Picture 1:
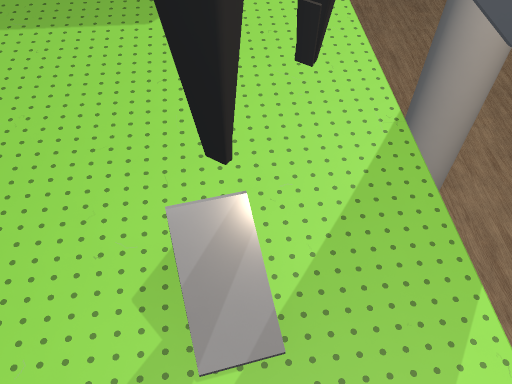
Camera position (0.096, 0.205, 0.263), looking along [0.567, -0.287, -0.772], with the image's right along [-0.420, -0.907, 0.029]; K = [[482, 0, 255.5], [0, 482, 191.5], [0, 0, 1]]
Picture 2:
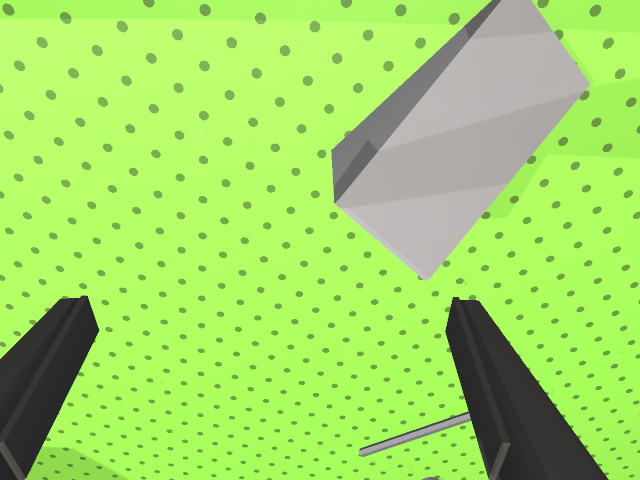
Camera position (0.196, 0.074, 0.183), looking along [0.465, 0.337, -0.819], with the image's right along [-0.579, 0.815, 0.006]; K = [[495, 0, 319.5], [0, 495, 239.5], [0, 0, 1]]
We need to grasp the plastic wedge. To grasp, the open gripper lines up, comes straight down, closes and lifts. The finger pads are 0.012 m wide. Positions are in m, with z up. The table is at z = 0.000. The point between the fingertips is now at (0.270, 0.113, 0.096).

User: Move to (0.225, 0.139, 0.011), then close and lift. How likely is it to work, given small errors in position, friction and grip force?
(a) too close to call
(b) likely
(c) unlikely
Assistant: c

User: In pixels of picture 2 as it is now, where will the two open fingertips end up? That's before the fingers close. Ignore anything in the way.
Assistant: (300, 101) and (538, 103)

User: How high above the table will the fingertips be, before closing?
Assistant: 0.011 m

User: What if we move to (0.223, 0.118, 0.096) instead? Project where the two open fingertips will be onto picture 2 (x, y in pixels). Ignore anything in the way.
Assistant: (206, 179) and (630, 182)

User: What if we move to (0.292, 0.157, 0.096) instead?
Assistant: (214, 422) and (506, 423)

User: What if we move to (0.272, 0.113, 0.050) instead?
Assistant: (145, 215) and (411, 217)

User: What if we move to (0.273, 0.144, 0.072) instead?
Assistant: (218, 305) and (497, 306)

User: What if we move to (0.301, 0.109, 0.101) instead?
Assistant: (27, 392) and (356, 393)

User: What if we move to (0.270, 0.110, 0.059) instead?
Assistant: (130, 223) and (414, 224)

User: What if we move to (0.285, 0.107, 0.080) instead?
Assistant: (76, 295) and (382, 296)
